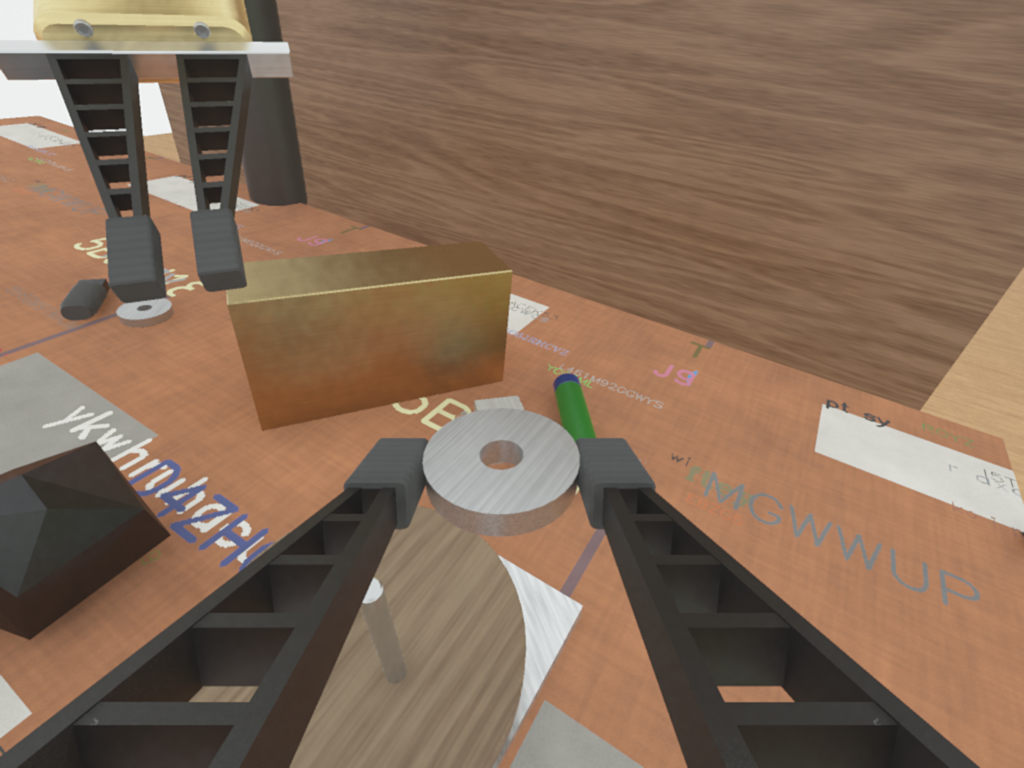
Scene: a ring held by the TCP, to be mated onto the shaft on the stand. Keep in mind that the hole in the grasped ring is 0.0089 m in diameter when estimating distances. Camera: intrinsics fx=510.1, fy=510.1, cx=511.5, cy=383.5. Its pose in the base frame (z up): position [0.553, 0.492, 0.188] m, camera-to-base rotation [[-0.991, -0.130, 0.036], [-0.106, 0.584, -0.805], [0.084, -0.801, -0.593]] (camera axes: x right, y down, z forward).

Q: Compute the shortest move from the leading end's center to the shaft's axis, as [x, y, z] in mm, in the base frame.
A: [31.1, 9.2, -2.3]
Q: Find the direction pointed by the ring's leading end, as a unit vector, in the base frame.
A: [-0.09, 0.04, -1.00]
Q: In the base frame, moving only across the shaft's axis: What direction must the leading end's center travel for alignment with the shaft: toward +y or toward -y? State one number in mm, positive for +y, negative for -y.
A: 9.2
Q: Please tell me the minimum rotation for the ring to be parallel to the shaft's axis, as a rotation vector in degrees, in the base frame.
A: [-8, -2, 1]
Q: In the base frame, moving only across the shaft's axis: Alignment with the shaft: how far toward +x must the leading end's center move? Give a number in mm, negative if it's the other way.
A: 31.1
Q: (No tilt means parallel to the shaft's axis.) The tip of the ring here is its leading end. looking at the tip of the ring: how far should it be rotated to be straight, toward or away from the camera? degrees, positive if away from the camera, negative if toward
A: +8°
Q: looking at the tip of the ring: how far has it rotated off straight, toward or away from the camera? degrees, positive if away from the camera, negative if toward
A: -8°
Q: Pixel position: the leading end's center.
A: [501, 477]
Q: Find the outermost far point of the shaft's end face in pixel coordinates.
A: [368, 578]
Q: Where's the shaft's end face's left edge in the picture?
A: [357, 590]
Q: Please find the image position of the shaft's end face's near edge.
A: [369, 599]
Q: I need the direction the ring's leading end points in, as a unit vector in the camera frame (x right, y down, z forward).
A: [0.00, 0.83, 0.55]
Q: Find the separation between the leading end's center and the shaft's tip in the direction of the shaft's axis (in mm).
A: 37.1 mm
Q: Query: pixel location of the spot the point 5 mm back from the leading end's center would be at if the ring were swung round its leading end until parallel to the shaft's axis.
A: [502, 461]
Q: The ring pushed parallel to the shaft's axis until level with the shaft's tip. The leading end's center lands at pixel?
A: [499, 568]
